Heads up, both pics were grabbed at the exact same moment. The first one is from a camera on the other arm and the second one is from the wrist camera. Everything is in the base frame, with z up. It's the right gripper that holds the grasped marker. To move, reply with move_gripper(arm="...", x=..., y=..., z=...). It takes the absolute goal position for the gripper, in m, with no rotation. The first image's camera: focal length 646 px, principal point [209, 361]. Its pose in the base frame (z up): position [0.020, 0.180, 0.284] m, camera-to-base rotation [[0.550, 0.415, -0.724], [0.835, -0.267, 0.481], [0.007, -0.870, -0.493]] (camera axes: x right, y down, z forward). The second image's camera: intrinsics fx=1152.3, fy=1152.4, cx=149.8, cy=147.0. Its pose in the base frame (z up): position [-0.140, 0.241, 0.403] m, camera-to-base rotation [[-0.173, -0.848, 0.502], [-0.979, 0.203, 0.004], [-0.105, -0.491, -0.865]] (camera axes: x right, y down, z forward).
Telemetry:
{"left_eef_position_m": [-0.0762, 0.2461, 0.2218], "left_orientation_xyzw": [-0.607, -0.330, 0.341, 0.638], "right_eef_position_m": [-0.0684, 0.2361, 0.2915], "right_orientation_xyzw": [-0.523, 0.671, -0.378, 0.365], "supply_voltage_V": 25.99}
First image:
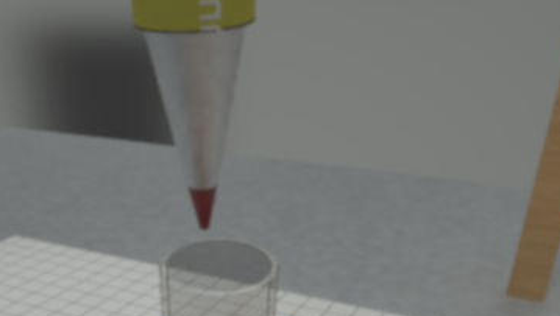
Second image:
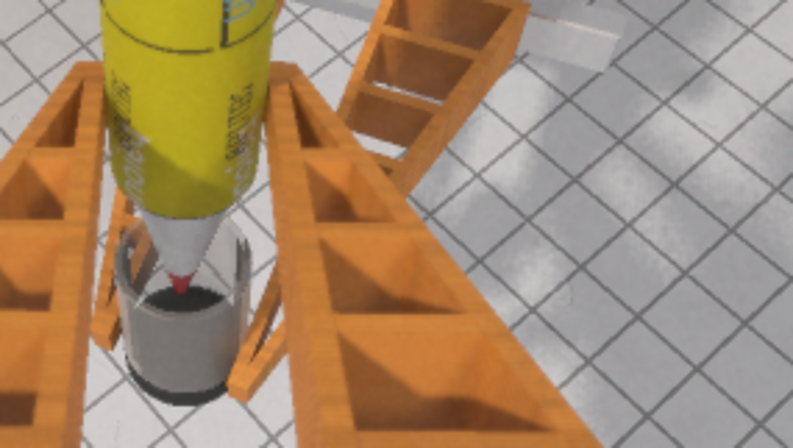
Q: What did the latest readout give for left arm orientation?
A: [-0.607, -0.330, 0.341, 0.638]

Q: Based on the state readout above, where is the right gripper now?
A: [-0.0684, 0.2361, 0.2915]

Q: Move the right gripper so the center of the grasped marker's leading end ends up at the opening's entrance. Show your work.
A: Now at [-0.0684, 0.2361, 0.2915]
Move by [0.0064, -0.0012, -0.0045]
x: -0.0684 + 0.0064 = -0.0620
y: 0.2361 - 0.0012 = 0.2349
z: 0.2915 - 0.0045 = 0.2870
So: move_gripper(arm="right", x=-0.0620, y=0.2349, z=0.2870)
